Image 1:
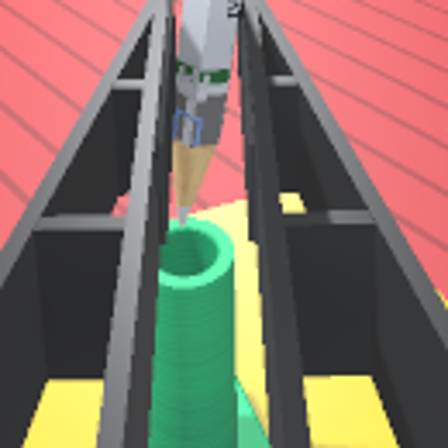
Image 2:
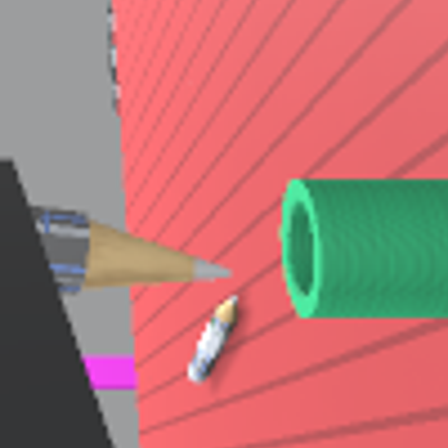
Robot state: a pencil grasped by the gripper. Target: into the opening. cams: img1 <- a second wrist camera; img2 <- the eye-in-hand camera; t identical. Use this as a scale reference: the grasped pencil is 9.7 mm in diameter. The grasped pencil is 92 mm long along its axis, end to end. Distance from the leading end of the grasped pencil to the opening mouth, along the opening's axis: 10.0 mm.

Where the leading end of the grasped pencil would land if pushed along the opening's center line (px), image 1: (183, 274)
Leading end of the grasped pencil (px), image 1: (181, 224)
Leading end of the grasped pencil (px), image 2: (229, 273)
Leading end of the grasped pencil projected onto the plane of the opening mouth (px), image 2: (312, 273)
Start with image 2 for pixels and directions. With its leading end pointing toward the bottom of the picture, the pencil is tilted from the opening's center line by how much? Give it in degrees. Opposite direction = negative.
+7
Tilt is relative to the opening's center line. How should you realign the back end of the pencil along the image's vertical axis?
Tilt it down
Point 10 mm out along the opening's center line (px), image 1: (183, 202)
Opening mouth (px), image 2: (299, 247)
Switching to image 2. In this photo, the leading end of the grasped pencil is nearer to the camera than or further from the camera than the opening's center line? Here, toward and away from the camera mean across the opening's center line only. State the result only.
Nearer
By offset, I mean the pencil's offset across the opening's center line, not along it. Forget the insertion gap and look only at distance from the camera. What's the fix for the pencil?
Move it away from the camera.
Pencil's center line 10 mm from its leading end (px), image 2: (147, 262)
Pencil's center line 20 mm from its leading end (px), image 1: (196, 119)
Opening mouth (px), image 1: (185, 250)
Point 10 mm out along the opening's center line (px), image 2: (219, 247)
